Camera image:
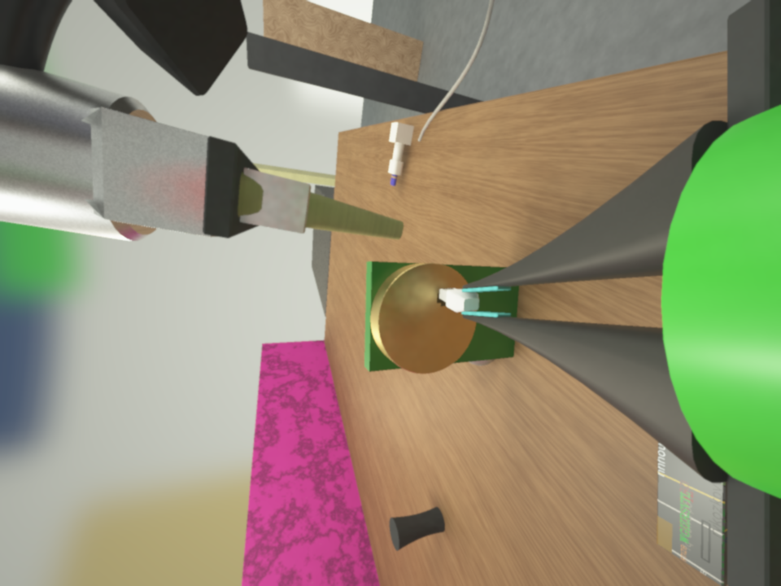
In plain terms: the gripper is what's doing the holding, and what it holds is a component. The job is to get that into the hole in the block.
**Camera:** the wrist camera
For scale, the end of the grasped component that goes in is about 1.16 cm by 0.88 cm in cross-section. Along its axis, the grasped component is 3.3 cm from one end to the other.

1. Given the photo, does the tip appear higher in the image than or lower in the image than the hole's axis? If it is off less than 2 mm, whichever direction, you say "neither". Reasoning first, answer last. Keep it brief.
Tip at (446, 293), hole at (444, 298)
Gap along the axis ≈ 2.9 mm
Pushed straight in, it lands at (444, 292)
Its miss has a component of 5.4 px toward the top of the picture
Scale that way ≈ 1.39 px/mm
Offset = 5.4 / 1.39 = 3.9 mm
Answer: higher
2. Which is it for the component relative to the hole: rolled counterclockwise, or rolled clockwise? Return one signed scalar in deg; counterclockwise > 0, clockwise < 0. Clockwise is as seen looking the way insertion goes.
4
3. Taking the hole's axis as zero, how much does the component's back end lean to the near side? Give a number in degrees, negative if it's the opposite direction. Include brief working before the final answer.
If it were straight, the component would be seen about 32° from end-on
It's seen about 29° from end-on
Its back end leans 32 - 29 = 3° to the near side, so its tip points to the far side
Answer: 3
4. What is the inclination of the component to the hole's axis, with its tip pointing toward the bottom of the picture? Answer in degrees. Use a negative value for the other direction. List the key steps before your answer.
Tip at (446, 293)
30 mm back along its center line: (468, 303)
If it were straight, that would be at (473, 296)
The difference has a component of 7.1 px toward the bottom of the picture
At about 1.63 px/mm, that's 7.1 / 1.63 = 4.4 mm
Its back end leans asin(4.4 / 30) = 8° that way, so its tip points toward the top of the picture
Answer: -8
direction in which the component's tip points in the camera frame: [-0.26, -0.24, 0.93]
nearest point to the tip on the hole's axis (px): (446, 298)
